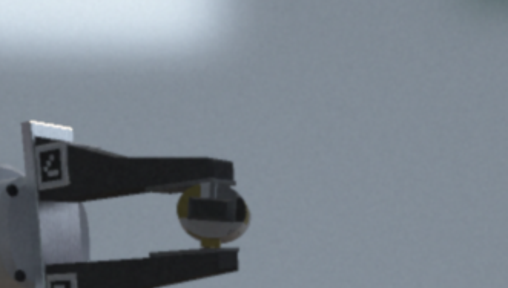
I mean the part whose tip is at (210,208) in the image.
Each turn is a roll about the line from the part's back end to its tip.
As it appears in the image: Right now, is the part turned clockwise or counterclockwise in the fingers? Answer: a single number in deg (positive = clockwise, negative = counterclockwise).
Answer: 7
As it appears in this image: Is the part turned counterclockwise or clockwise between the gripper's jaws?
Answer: clockwise
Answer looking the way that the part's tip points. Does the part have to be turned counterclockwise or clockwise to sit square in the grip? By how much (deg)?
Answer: clockwise, 7 deg
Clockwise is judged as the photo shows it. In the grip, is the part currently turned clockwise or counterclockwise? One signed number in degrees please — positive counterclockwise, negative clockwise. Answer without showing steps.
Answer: -7
